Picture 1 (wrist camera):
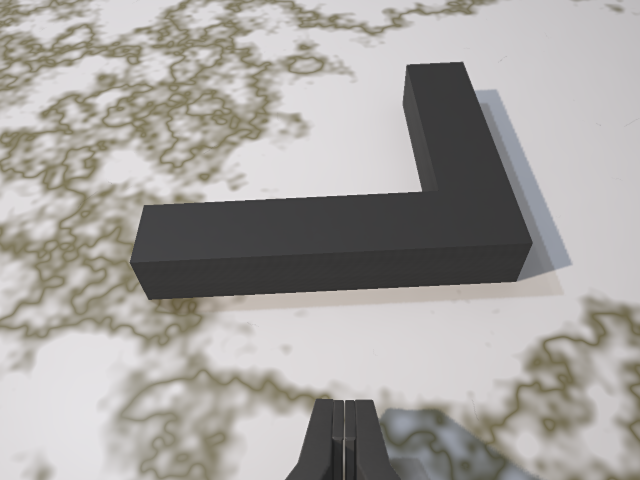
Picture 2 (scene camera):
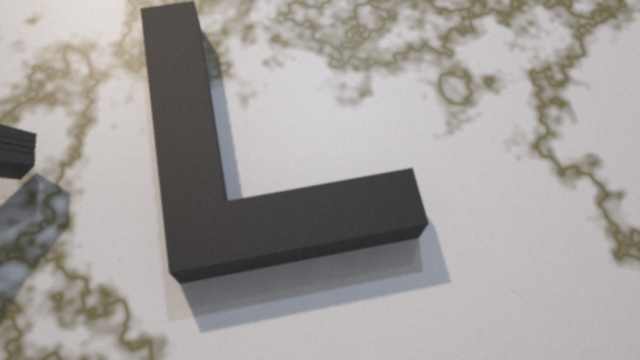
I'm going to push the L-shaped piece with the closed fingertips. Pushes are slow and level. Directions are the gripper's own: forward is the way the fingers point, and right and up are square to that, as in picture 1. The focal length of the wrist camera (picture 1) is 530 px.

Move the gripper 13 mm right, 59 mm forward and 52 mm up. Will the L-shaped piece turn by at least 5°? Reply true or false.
false
